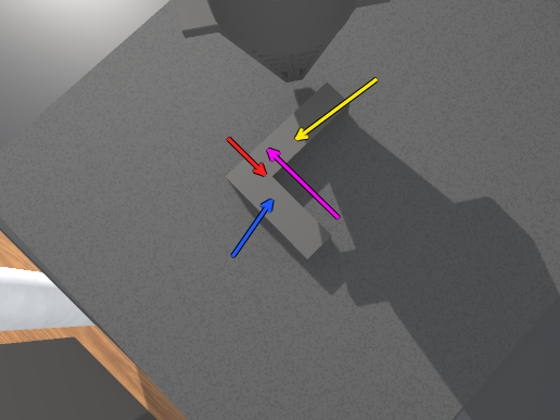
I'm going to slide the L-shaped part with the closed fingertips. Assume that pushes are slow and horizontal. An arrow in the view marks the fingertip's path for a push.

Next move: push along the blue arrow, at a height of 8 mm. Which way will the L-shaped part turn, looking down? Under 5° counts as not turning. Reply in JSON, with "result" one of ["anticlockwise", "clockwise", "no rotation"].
{"result": "no rotation"}
